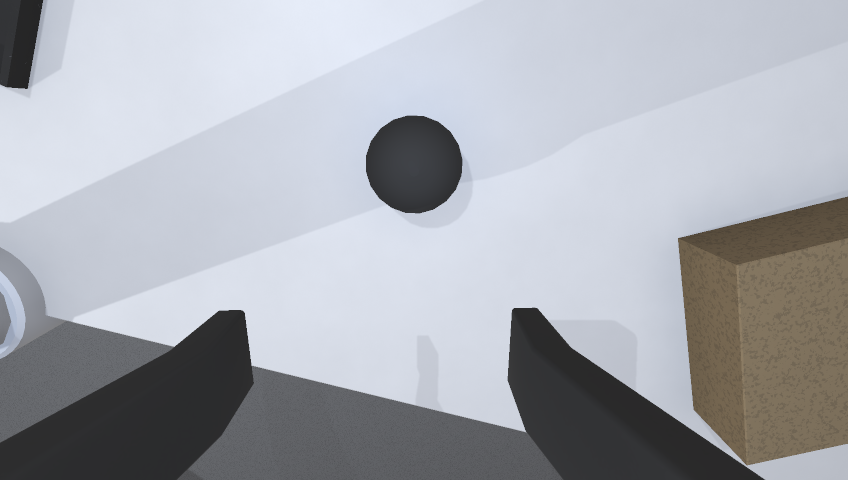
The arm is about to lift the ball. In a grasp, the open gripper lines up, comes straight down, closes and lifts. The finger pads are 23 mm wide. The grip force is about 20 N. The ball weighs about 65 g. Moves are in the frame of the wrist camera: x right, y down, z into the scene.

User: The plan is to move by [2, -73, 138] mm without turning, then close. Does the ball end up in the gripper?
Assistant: Yes.

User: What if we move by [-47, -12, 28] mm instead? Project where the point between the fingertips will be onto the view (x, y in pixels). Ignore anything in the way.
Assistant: [252, 292]

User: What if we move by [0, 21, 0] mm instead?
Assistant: [380, 422]
